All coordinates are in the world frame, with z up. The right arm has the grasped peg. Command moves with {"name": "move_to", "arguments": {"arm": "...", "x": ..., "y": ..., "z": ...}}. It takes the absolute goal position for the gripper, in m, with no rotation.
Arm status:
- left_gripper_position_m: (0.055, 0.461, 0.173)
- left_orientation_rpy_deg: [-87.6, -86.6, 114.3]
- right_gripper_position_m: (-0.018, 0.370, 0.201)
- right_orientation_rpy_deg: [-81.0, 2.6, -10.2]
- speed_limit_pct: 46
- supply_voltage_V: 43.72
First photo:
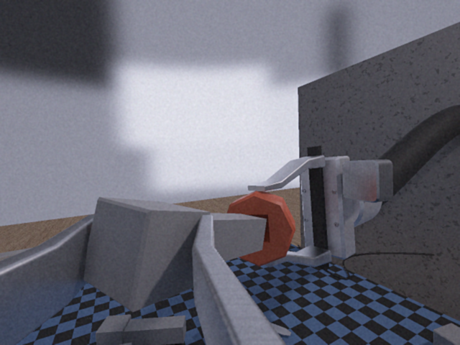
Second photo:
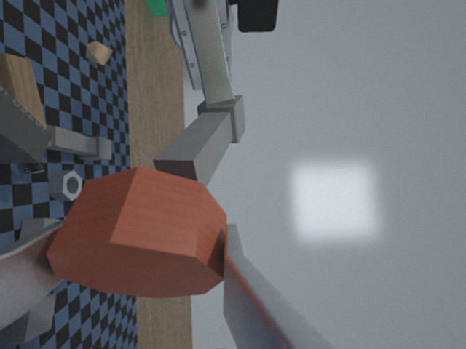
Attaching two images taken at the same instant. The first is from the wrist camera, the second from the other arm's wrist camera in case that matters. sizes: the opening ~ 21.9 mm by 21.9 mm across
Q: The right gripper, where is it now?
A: (-0.018, 0.370, 0.201)
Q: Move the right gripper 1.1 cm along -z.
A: {"name": "move_to", "arguments": {"arm": "right", "x": -0.018, "y": 0.370, "z": 0.190}}
